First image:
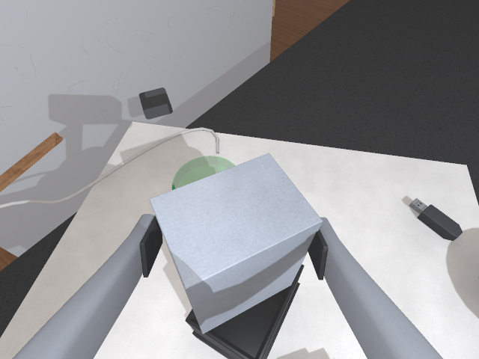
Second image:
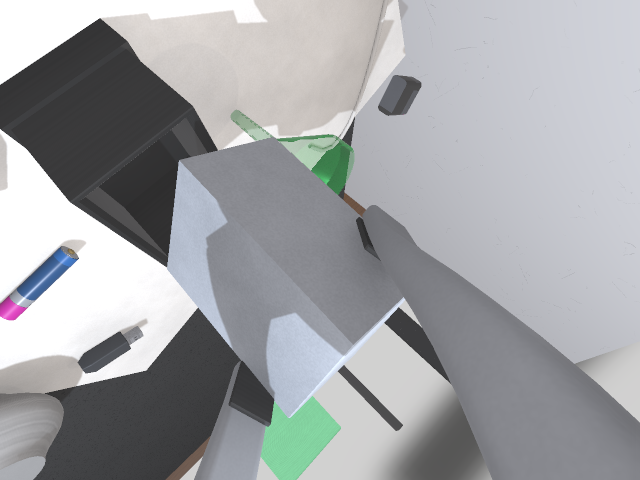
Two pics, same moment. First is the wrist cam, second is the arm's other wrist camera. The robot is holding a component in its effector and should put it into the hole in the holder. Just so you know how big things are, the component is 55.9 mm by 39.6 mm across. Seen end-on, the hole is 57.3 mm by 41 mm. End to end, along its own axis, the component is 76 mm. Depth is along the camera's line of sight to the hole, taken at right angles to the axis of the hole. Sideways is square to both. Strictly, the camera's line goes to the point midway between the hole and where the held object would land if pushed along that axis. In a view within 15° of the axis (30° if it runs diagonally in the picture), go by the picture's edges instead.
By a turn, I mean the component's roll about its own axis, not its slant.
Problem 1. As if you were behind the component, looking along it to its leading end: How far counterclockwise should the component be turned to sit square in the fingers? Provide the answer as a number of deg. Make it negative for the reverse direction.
-28

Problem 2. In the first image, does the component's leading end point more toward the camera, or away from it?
Away

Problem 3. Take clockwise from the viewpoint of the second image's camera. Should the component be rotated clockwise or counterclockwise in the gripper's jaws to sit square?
Clockwise

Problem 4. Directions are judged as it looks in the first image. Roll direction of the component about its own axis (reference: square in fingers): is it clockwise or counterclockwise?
Counterclockwise
